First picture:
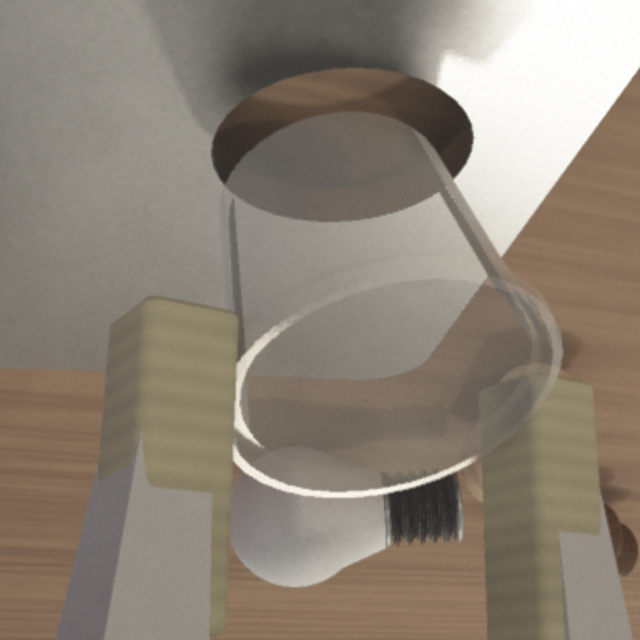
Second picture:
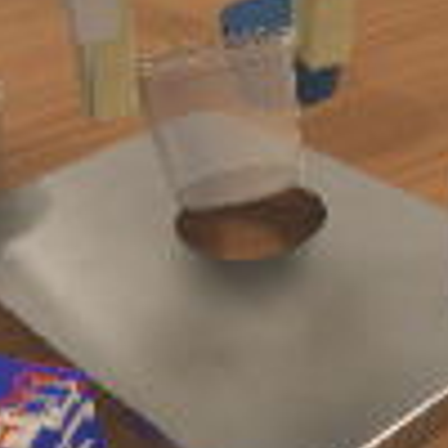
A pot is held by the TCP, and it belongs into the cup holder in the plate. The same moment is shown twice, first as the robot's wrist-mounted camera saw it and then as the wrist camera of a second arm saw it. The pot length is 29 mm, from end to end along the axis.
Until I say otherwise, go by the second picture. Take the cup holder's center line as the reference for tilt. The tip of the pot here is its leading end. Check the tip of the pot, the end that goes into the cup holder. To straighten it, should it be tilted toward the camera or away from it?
Away from it
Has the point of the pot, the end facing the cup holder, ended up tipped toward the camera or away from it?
Toward the camera
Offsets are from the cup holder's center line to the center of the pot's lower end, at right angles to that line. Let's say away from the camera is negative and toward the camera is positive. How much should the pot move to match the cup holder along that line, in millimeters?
-1 mm
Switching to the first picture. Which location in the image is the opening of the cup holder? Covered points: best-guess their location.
(343, 152)
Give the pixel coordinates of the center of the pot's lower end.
(333, 204)
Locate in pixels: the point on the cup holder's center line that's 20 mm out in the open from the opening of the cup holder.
(356, 300)
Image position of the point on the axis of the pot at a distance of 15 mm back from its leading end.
(362, 297)
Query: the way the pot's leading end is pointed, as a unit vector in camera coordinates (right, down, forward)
[-0.23, -0.72, 0.65]
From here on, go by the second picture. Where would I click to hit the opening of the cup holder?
(250, 217)
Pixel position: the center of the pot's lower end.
(237, 186)
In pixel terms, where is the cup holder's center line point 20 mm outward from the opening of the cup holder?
(241, 129)
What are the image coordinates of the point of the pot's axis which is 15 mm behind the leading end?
(222, 113)
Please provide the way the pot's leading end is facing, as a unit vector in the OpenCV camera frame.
[0.16, 0.94, 0.30]
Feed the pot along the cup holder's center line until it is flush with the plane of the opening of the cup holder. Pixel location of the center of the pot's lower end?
(241, 220)
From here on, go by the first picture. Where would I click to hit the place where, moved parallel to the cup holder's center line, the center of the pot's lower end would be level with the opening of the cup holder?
(328, 148)
